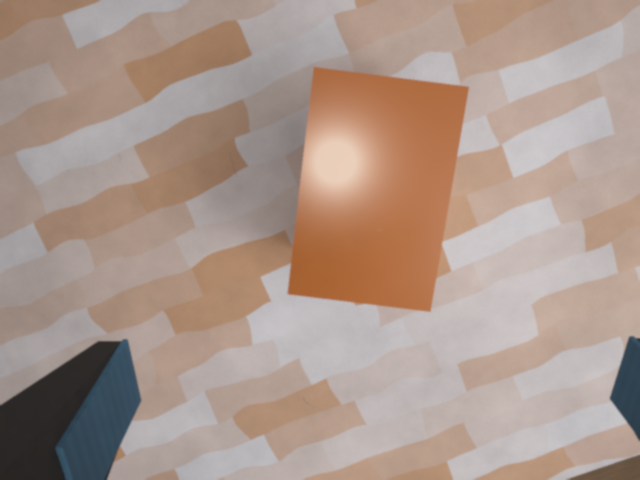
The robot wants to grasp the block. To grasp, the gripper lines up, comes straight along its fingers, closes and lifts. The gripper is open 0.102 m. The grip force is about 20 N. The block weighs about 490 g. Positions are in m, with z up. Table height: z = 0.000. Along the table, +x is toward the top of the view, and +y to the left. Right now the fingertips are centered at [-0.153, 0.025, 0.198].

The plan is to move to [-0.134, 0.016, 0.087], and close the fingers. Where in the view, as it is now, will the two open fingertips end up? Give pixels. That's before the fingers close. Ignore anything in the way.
[251, 217] and [489, 215]

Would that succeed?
Yes.

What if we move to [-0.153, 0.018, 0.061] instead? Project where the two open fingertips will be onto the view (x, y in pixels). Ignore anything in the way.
[258, 247] and [465, 245]

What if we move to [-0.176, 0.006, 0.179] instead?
[239, 425] and [636, 423]

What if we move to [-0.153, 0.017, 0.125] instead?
[235, 281] and [518, 279]

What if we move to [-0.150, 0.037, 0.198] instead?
[78, 360] and [562, 358]

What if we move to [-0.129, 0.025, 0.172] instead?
[168, 239] and [567, 235]

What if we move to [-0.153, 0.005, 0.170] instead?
[248, 325] and [631, 323]
